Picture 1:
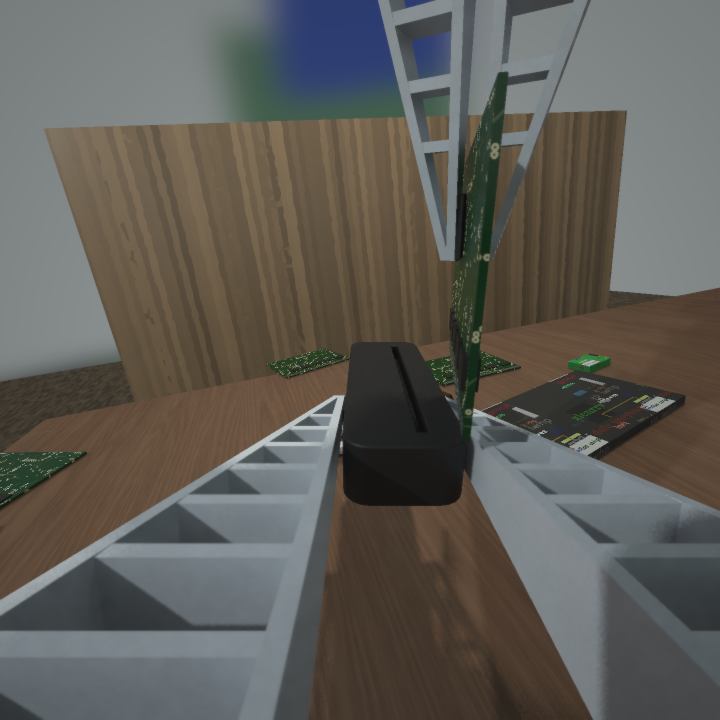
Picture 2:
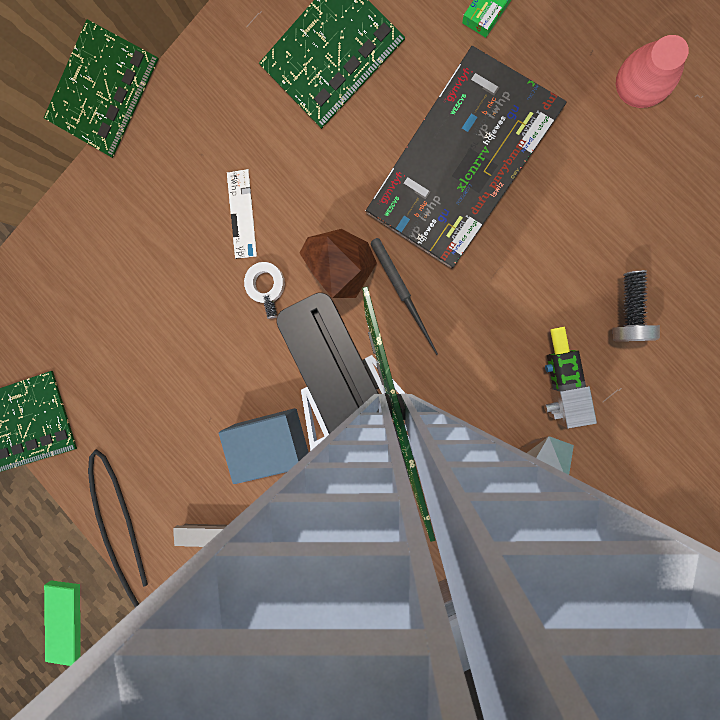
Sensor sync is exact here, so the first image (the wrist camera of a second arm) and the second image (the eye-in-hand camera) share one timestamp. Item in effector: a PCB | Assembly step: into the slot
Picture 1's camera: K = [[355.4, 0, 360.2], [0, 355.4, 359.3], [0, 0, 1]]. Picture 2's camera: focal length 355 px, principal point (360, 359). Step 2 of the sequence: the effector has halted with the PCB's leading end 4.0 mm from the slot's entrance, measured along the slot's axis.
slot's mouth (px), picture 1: (404, 375)
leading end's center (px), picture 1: (455, 377)
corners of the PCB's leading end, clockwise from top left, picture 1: (448, 346), (452, 346), (469, 438), (461, 437)
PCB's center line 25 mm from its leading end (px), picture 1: (462, 297)
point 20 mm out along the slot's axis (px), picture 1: (406, 319)
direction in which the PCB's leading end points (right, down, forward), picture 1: [0.00, 0.95, 0.30]
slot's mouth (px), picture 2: (349, 382)
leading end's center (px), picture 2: (387, 393)
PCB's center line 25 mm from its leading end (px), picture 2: (390, 399)
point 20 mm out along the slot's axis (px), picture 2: (346, 385)
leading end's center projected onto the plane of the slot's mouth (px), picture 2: (387, 393)
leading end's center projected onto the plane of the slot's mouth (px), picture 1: (454, 389)

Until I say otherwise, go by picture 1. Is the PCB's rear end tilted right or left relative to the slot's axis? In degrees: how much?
0°

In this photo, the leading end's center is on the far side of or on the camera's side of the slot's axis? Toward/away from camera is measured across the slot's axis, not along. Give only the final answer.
camera's side

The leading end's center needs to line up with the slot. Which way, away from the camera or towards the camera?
away

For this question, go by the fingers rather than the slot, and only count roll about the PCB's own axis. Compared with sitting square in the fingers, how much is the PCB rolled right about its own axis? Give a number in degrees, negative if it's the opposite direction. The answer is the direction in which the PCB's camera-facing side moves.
14

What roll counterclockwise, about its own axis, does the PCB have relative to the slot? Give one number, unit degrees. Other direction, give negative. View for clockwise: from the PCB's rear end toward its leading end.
-11

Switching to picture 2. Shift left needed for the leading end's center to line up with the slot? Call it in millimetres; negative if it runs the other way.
18.6

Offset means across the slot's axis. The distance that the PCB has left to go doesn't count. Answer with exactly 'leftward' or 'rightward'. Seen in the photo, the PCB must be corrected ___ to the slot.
leftward
